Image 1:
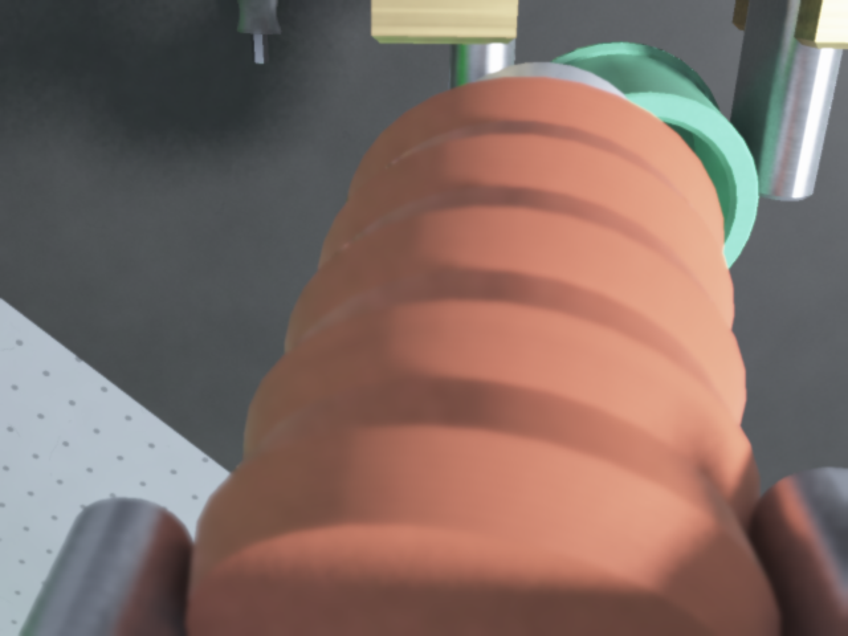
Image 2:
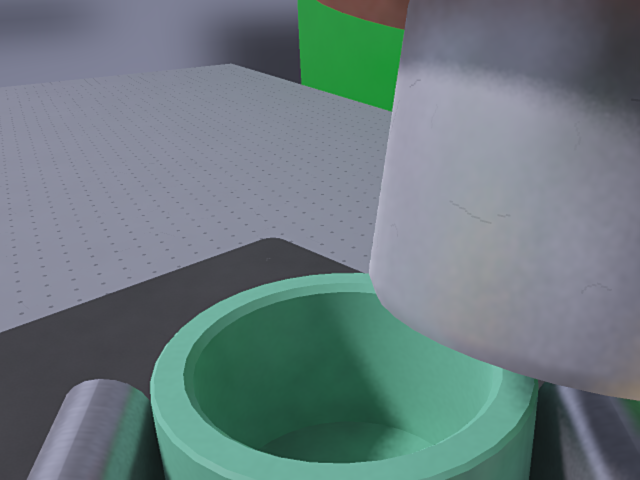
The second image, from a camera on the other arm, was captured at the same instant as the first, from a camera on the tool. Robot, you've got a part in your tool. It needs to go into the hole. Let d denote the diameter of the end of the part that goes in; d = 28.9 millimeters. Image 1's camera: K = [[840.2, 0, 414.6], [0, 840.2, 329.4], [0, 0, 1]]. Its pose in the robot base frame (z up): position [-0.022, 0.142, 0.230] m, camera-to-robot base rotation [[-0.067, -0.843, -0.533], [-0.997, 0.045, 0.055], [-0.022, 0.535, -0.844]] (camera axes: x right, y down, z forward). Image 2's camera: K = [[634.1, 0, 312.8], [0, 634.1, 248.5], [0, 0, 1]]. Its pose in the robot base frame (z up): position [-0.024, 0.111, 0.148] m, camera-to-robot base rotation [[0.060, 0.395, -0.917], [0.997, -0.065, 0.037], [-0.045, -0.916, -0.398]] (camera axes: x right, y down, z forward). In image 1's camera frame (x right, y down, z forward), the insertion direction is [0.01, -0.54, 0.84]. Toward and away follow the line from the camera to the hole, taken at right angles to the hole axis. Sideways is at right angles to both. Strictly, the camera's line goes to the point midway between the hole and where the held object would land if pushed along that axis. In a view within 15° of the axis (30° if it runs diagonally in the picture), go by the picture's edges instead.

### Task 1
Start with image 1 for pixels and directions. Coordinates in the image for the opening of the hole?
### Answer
(631, 216)
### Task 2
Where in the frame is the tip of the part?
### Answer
(539, 161)
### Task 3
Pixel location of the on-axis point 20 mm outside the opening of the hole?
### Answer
(662, 280)
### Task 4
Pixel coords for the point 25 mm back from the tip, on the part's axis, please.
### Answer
(521, 277)
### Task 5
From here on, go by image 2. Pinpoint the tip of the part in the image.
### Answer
(558, 315)
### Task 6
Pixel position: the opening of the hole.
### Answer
(340, 352)
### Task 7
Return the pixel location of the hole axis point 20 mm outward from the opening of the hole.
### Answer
(332, 160)
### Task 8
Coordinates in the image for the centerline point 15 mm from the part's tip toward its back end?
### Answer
(604, 111)
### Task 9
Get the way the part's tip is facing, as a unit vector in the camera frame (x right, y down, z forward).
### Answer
[-0.12, 0.96, 0.24]
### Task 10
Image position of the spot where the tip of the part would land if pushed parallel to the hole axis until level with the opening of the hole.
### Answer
(544, 432)
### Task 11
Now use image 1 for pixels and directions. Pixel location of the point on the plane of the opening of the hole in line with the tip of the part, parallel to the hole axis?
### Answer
(531, 133)
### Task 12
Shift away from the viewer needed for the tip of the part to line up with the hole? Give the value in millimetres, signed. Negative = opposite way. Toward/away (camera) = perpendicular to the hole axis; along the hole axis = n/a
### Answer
19
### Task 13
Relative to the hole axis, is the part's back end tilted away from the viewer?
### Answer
yes
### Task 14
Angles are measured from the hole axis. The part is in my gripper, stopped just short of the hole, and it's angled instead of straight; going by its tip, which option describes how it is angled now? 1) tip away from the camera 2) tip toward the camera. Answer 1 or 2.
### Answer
2
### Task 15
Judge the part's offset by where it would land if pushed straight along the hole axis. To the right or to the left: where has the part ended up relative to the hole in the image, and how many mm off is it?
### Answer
To the left, 9 mm
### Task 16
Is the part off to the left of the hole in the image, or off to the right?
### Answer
It's off to the left.
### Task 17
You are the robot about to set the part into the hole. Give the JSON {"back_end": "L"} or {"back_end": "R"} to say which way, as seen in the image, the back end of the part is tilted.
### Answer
{"back_end": "L"}
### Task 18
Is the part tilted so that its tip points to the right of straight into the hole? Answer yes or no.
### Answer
yes
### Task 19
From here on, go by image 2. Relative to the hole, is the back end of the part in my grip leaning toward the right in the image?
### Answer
Yes
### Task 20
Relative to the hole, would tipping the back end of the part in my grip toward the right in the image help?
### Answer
No
